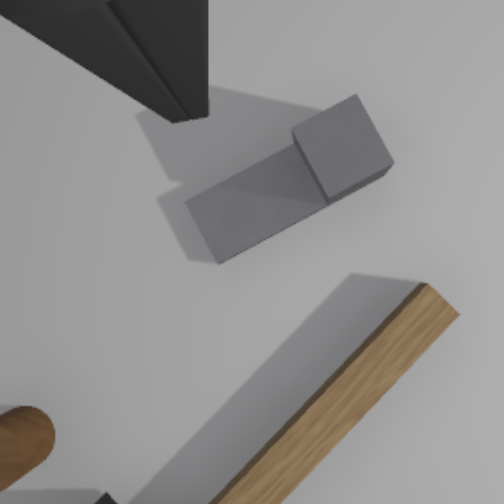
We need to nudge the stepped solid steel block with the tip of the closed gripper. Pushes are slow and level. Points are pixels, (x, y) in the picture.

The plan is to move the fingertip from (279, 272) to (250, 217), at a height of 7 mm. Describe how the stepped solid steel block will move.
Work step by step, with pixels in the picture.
In the picture, it goes mostly up.
The center of mass is at (316, 168).
The push's line passes left of the center of mass.
Pushing up, left of the center of mass, turns it clockwise.
Answer: It slides, and turns clockwise by about 15° (seen from above).
